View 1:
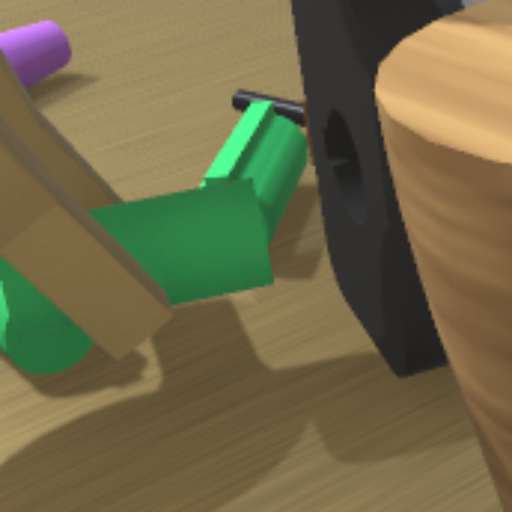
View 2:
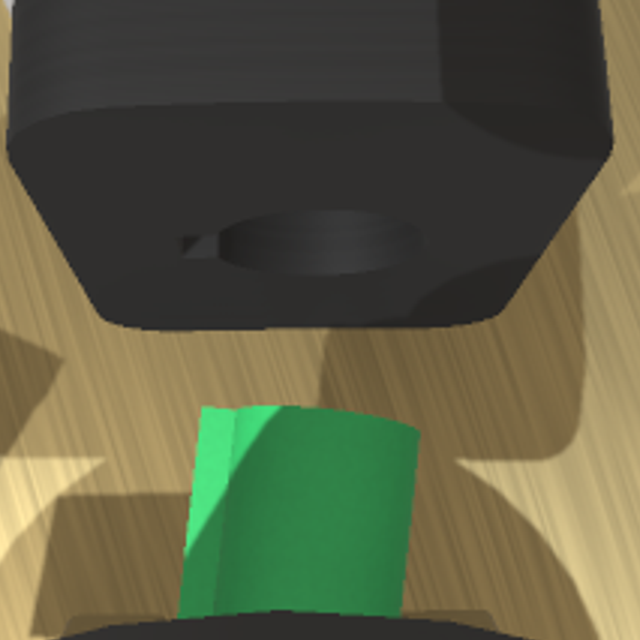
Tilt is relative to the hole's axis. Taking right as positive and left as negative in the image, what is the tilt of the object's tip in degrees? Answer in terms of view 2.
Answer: 7°
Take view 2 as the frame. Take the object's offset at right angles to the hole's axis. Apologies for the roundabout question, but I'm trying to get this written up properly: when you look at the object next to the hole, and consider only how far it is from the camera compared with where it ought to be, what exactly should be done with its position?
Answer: Move it closer to the camera
